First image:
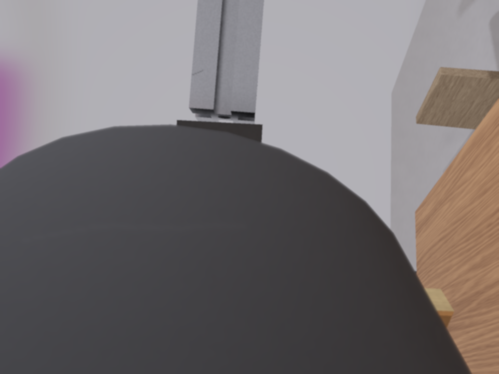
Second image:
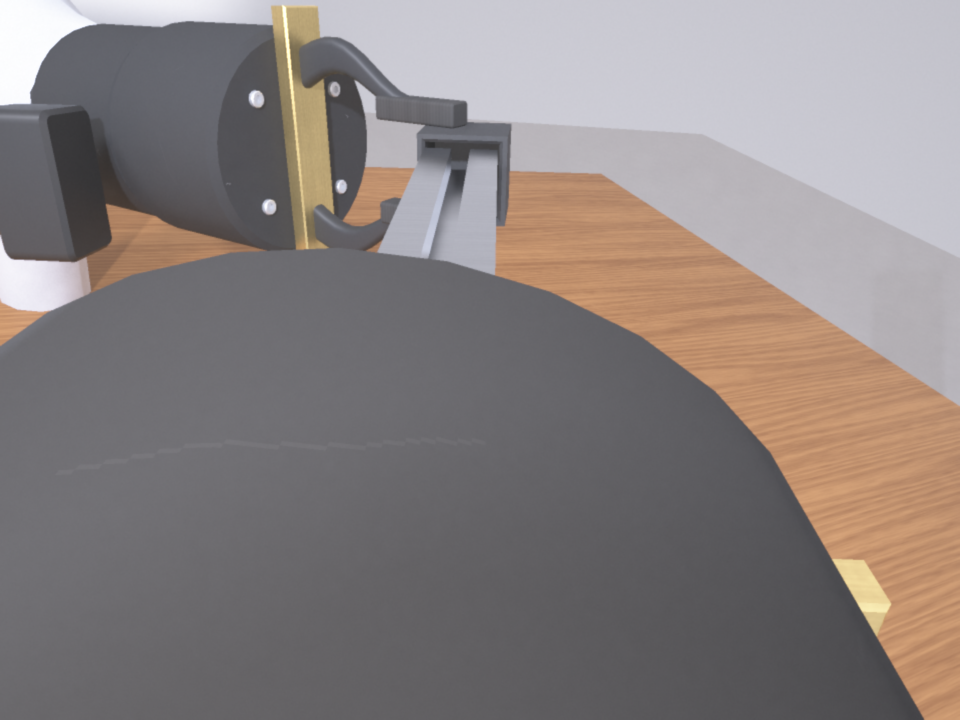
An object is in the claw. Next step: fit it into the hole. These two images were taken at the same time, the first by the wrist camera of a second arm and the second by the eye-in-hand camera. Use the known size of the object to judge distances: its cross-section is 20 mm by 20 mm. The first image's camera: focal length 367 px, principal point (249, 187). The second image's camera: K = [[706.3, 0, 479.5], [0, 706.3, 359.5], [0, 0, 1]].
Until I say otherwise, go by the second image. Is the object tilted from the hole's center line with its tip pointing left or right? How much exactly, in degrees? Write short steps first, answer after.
Tip at (460, 185)
50 mm back along its center line: (448, 245)
If it were straight, that would be at (435, 239)
The difference has a component of 13.0 px right
At about 4.58 px/mm, that's 13.0 / 4.58 = 2.8 mm
Its tail end leans asin(2.8 / 50) = 3° that way, so its tip points left
=> left, 3 degrees
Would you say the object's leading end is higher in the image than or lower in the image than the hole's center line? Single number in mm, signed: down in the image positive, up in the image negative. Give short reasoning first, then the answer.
Tip at (460, 185), hole at (461, 181)
Gap along the axis ≈ 3.4 mm
Pushed straight in, it lands at (461, 182)
Its miss has a component of 1.3 px down in the image
Scale that way ≈ 3.55 px/mm
Offset = 1.3 / 3.55 = 0.4 mm
=> 0.4
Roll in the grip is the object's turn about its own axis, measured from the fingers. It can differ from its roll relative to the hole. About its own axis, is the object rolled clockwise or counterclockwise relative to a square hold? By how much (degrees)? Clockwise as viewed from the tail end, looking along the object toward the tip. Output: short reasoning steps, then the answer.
Across its tip, its midline runs from (424, 184) to (496, 186)
Square in the fingers, that would run from (424, 184) to (496, 186)
So it's rolled about 0°
=> 0 degrees
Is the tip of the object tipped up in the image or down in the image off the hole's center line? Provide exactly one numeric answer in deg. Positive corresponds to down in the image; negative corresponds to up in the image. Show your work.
Tip at (460, 185)
50 mm back along its center line: (448, 245)
If it were straight, that would be at (435, 239)
The difference has a component of 5.9 px down in the image
At about 4.46 px/mm, that's 5.9 / 4.46 = 1.3 mm
Its tail end leans asin(1.3 / 50) = 1° that way, so its tip points up in the image
=> -1
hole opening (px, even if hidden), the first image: (222, 127)
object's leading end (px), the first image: (224, 117)
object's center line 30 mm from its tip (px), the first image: (231, 27)
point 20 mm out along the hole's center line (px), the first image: (225, 66)
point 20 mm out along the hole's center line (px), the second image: (453, 198)
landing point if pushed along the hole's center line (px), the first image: (223, 127)
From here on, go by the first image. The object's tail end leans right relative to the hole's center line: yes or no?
yes
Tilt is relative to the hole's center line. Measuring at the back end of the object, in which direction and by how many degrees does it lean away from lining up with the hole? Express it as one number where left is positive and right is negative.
-2°
